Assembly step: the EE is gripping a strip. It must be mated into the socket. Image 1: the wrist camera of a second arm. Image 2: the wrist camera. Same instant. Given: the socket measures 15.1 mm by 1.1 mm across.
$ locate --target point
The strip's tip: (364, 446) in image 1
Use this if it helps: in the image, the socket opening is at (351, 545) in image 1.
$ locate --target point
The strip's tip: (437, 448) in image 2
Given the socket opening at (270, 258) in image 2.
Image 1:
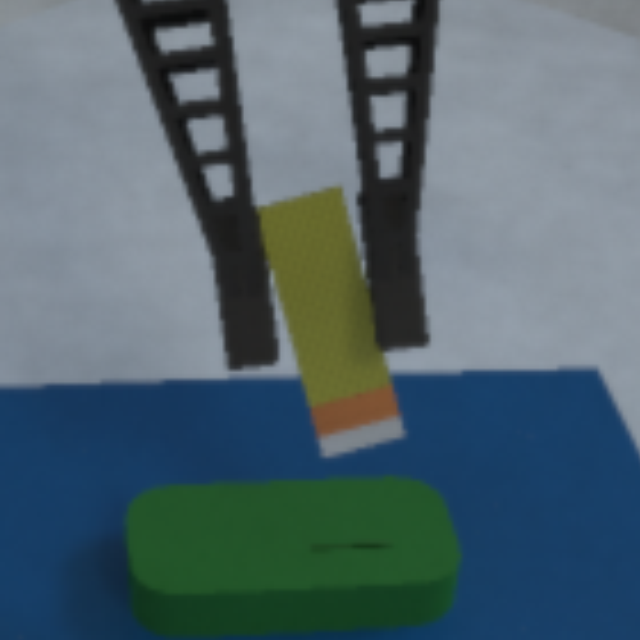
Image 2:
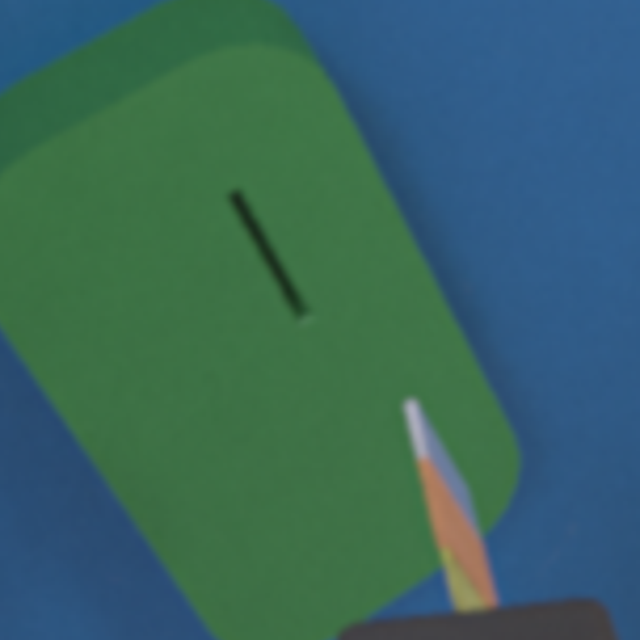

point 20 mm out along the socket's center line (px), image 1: (359, 461)
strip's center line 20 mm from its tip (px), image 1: (336, 343)
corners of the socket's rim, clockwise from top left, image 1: (311, 545), (390, 542), (391, 545), (311, 549)
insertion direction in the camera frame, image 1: [-0.03, 0.78, 0.63]
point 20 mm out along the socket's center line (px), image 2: (339, 414)
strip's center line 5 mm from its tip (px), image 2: (454, 517)
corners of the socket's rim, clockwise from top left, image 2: (227, 197), (239, 190), (310, 316), (299, 323)
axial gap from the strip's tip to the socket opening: 27.3 mm
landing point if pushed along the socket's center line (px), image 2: (327, 231)
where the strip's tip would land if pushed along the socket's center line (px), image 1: (352, 564)
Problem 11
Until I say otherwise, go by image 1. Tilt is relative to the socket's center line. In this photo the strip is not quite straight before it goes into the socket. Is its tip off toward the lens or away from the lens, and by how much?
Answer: Toward the lens, 9°
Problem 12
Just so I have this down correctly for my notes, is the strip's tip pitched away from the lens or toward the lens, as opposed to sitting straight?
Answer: Toward
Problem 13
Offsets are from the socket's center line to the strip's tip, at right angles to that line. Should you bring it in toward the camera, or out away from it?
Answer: Out away from it
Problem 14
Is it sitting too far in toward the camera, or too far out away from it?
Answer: Too far in toward the camera
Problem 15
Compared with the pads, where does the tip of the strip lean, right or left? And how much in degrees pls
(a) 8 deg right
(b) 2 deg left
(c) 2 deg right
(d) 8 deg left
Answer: a
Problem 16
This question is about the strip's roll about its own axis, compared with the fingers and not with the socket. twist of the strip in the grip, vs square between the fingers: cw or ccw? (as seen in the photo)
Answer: ccw
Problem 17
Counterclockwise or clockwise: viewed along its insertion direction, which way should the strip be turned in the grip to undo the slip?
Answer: It should be turned clockwise in the grip.
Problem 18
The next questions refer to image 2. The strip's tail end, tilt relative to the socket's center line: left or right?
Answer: left
